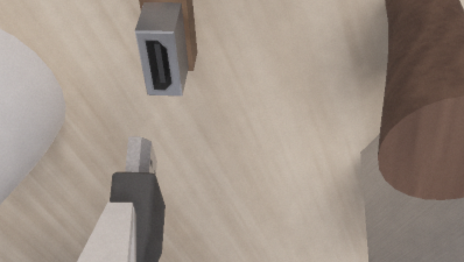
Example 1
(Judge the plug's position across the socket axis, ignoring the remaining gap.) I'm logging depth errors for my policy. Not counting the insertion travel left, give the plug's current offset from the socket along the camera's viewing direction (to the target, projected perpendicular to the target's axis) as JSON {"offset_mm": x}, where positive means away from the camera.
{"offset_mm": 2.9}

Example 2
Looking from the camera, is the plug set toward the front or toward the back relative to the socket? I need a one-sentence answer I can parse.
It is set toward the back.

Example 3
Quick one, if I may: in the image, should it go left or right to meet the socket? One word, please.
left

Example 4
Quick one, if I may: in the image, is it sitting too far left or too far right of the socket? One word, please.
right

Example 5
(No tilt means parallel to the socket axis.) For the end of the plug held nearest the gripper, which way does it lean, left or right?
right

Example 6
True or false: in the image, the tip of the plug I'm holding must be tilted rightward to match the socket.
True

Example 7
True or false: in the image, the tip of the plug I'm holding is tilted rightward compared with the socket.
False

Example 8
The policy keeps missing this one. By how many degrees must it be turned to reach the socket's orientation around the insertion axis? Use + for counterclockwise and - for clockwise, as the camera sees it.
3°

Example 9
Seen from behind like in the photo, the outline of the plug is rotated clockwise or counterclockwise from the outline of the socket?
clockwise

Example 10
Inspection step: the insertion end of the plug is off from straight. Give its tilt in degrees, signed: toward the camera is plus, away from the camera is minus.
17°

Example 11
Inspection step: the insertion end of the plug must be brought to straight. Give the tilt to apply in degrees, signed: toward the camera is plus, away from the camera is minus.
-17°

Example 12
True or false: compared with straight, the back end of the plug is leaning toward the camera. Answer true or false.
false
